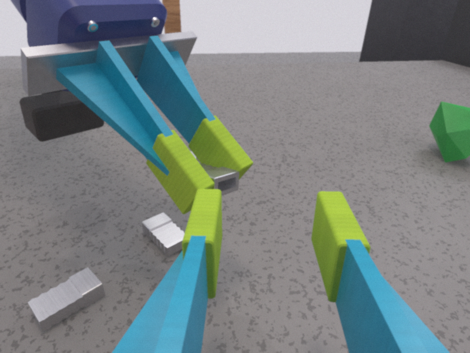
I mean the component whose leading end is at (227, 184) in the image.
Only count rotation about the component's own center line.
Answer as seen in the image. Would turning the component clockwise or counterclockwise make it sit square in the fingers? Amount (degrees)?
counterclockwise, 10 degrees
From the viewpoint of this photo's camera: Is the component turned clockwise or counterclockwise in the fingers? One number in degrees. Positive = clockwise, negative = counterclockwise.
+10
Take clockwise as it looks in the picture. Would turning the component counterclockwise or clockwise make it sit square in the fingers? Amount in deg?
counterclockwise, 10 degrees
